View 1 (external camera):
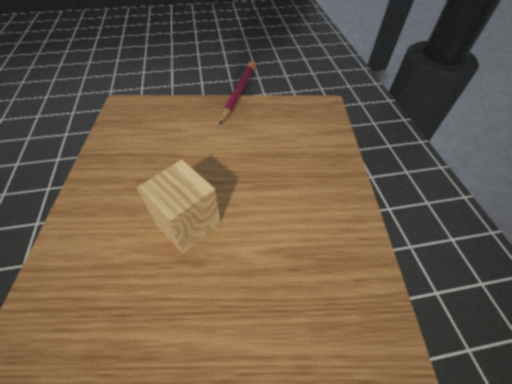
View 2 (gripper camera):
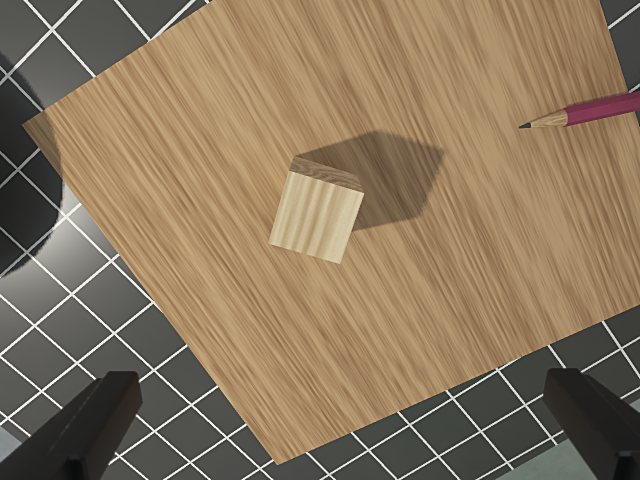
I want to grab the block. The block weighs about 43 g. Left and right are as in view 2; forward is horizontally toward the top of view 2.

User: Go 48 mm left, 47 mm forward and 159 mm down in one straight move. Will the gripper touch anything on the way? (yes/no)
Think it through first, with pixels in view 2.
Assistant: Path of the gripper's tip: (342, 386) to (238, 119)
Height above the table: 180 mm to 21 mm
Nothing is in the way.
Answer: no
